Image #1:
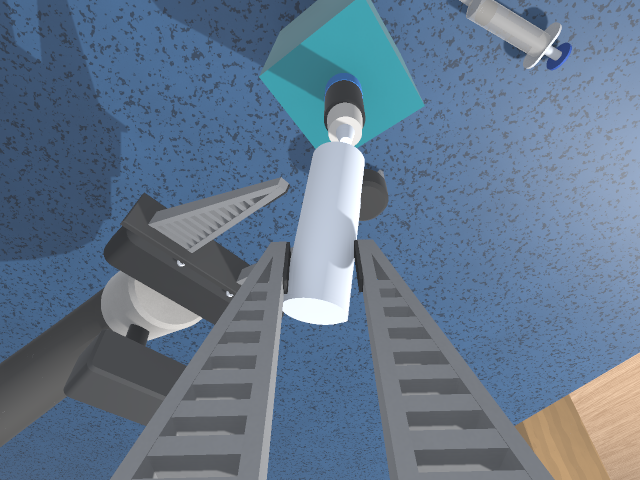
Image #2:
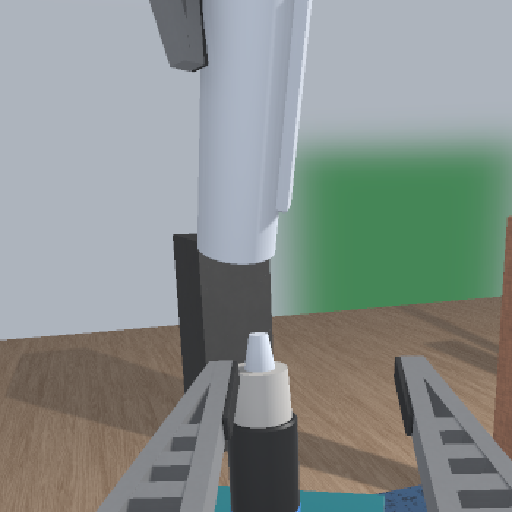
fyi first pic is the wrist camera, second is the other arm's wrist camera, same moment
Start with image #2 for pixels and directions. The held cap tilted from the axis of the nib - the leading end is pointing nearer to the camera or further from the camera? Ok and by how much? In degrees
18 degrees further
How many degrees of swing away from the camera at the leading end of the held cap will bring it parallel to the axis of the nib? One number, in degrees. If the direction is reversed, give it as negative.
-18
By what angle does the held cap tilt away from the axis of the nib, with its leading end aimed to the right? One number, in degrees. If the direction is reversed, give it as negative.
-6
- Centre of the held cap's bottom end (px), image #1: [338, 160]
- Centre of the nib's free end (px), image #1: [345, 142]
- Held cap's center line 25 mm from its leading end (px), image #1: [328, 220]
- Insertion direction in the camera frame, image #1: [0.03, -0.64, 0.77]
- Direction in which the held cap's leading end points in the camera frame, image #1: [0.14, -0.84, 0.53]
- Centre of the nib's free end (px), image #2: [258, 334]
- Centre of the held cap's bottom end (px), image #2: [236, 248]
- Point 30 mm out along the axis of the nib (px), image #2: [252, 204]
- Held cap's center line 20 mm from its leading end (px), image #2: [241, 161]
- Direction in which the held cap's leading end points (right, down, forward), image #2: [-0.12, 0.84, 0.53]
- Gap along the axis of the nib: 20.2 mm
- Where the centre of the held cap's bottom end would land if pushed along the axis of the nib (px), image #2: [240, 334]
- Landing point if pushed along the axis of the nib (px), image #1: [338, 134]
